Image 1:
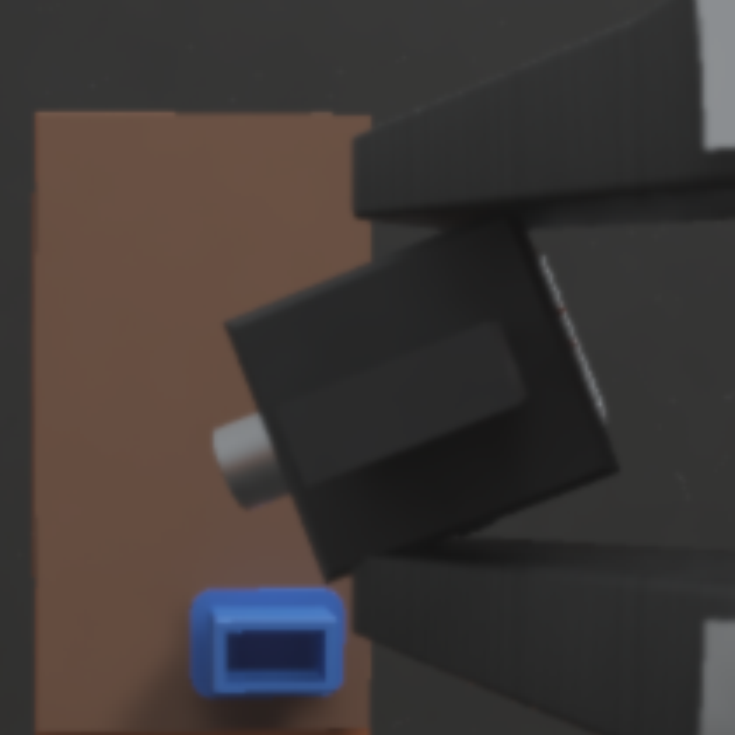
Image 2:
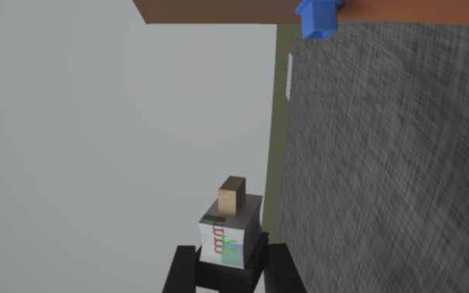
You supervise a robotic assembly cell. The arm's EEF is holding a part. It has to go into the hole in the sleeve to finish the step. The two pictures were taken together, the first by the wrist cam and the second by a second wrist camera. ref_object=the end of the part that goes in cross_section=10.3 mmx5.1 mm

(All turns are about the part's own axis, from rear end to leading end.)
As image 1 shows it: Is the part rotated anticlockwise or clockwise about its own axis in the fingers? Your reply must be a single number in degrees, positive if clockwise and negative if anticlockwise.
-21
